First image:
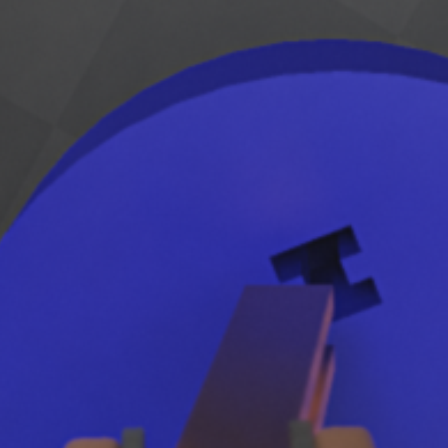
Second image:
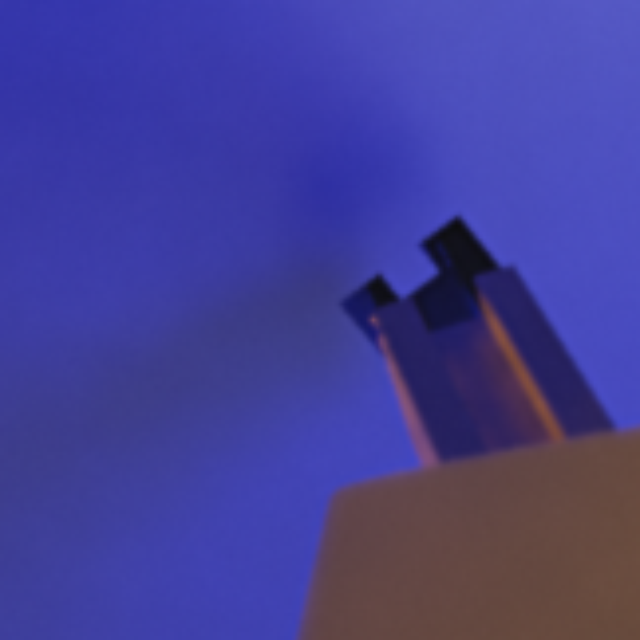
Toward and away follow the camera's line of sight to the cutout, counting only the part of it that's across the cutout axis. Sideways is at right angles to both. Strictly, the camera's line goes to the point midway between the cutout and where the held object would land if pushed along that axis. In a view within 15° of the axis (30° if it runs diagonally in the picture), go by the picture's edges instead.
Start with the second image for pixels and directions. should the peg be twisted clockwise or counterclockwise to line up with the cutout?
counterclockwise
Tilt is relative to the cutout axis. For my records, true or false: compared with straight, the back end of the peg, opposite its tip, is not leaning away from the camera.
True
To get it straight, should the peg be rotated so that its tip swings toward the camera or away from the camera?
Toward the camera
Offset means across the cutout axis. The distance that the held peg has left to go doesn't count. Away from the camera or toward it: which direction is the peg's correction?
Away from the camera.
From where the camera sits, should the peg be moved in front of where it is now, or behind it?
behind
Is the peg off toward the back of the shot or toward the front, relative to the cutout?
Toward the front
